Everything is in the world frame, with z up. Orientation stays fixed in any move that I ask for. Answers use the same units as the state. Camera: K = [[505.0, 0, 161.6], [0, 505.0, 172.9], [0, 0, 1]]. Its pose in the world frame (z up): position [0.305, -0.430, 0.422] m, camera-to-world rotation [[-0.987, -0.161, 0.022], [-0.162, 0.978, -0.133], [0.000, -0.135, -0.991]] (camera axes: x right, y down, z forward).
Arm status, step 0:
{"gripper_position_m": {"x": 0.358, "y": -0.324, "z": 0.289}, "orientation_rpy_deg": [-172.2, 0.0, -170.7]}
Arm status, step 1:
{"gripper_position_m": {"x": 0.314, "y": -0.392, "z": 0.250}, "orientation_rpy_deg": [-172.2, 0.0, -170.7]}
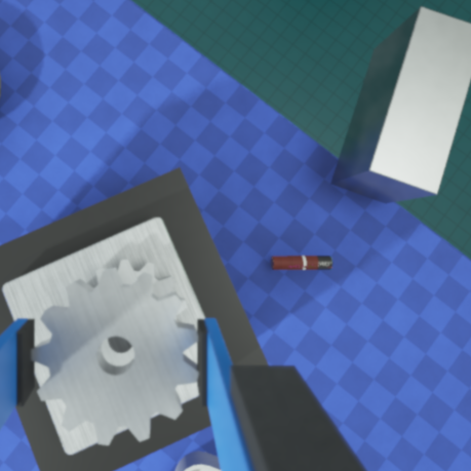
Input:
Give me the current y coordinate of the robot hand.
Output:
-0.392 m
